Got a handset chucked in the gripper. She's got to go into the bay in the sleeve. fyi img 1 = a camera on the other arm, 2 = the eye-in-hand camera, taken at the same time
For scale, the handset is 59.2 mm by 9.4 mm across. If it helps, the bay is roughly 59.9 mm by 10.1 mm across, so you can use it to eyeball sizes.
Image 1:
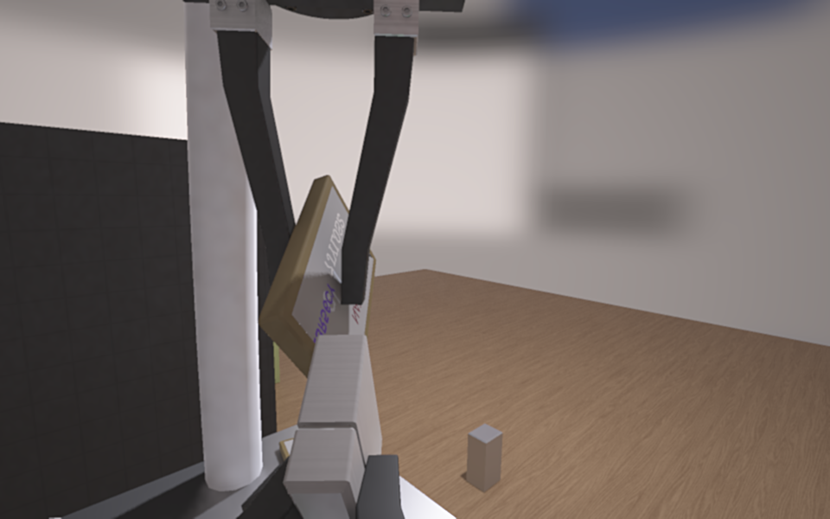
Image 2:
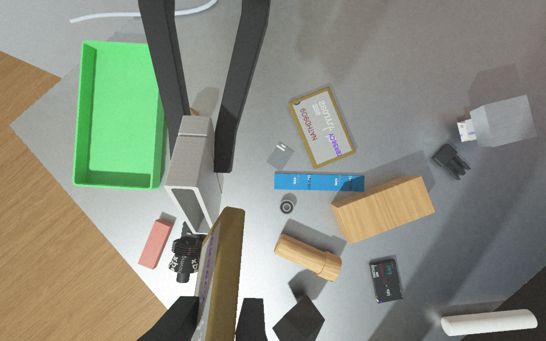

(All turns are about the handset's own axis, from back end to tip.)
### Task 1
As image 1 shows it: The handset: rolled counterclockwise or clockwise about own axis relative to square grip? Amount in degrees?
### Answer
22 degrees counterclockwise

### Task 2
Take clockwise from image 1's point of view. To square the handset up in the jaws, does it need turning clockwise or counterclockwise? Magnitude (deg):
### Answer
22 degrees clockwise
